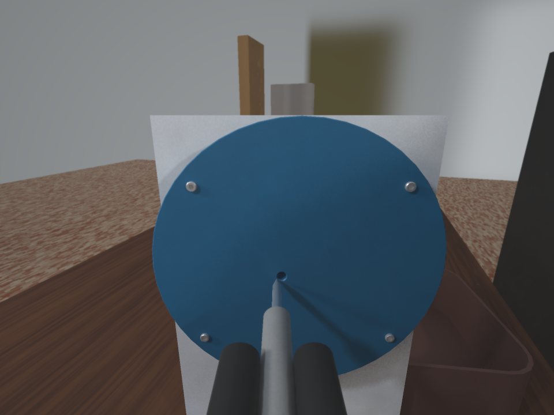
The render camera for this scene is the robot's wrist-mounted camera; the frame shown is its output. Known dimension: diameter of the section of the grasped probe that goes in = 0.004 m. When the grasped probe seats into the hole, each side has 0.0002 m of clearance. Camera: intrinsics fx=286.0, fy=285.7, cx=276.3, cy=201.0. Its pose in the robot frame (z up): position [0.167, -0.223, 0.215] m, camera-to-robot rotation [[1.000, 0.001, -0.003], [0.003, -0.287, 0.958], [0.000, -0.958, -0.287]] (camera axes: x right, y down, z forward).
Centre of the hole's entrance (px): (281, 276)
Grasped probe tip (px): (276, 279)
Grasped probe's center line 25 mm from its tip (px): (276, 312)
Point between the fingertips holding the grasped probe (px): (276, 361)
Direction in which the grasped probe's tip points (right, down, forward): [0.00, -0.29, 0.96]
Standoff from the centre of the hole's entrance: 1.1 mm
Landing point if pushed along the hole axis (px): (276, 278)

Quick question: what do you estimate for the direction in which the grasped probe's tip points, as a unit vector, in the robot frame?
[0.00, 1.00, 0.00]

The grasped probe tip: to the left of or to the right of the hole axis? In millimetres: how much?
Left, 2.5 mm

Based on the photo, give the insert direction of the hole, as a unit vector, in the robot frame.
[0.00, 1.00, 0.00]

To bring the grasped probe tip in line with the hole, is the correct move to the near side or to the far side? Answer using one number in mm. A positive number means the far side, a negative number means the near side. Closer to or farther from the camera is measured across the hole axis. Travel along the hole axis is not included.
-1.0

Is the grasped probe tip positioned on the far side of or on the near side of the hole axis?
Far side

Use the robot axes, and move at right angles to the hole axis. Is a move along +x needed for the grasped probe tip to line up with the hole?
Yes
